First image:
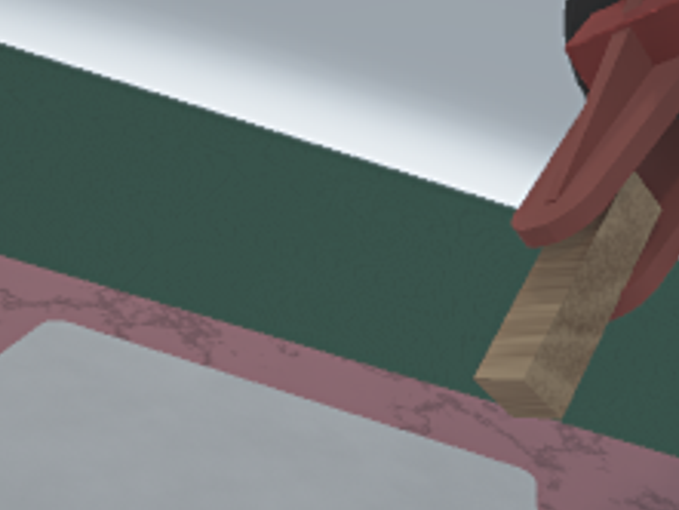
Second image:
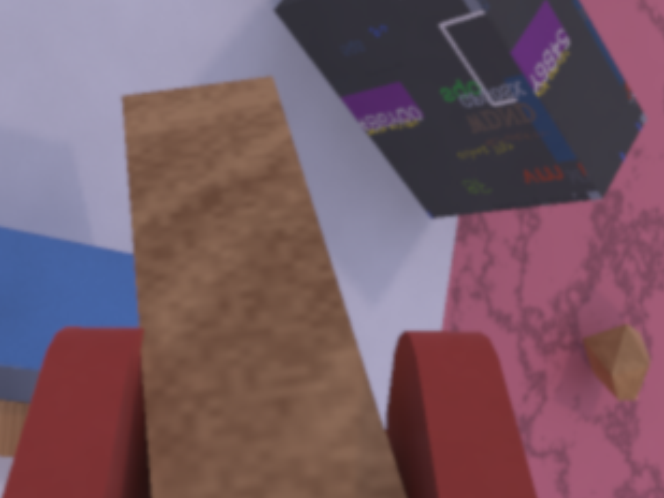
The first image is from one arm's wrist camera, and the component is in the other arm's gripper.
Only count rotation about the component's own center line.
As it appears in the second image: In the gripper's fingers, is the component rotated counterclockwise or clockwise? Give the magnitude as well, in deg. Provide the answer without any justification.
5 degrees counterclockwise
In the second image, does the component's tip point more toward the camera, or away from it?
Away
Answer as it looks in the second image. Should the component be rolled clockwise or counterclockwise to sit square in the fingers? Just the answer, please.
Clockwise
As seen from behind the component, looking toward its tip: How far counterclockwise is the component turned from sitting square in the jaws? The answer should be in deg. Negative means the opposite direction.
5
